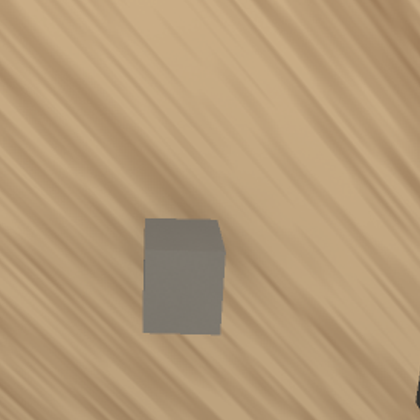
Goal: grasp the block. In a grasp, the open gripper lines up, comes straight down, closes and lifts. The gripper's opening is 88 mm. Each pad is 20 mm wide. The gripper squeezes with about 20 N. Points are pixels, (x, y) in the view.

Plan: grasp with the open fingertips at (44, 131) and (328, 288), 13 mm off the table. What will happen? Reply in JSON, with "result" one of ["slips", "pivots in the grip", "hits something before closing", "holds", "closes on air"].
{"result": "slips"}
